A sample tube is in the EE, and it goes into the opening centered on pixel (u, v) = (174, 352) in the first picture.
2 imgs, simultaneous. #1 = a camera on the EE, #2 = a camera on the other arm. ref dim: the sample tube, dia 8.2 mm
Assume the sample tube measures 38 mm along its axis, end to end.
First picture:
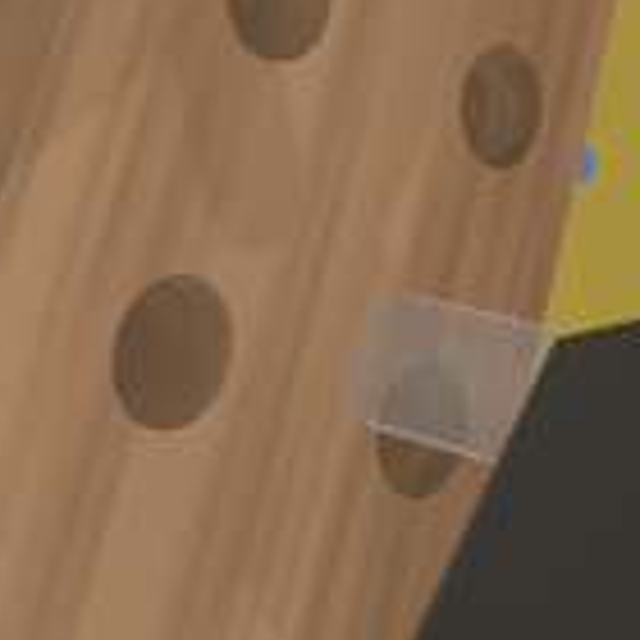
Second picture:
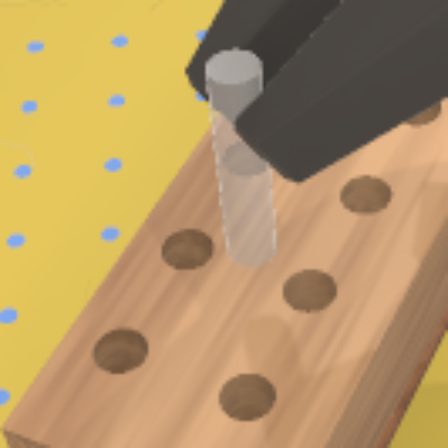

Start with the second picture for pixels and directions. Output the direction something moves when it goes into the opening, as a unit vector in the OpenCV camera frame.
[0.04, 0.60, 0.80]
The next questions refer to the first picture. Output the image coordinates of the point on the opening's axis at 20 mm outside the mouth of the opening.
(418, 381)
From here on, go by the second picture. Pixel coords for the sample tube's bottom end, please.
(252, 251)
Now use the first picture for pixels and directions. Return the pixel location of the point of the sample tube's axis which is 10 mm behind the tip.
(508, 390)
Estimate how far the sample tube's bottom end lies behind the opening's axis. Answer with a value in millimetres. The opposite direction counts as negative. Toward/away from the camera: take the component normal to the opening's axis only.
9.0
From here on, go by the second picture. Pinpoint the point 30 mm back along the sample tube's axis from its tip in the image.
(237, 108)
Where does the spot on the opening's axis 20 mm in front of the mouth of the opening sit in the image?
(302, 212)
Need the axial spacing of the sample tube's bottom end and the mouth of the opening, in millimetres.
8.7 mm
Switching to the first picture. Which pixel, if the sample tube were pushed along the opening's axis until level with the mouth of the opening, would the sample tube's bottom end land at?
(287, 347)
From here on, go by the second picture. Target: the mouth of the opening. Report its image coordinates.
(309, 290)
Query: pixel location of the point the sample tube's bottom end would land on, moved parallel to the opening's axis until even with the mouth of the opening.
(256, 284)
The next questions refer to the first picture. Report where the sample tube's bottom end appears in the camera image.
(385, 358)
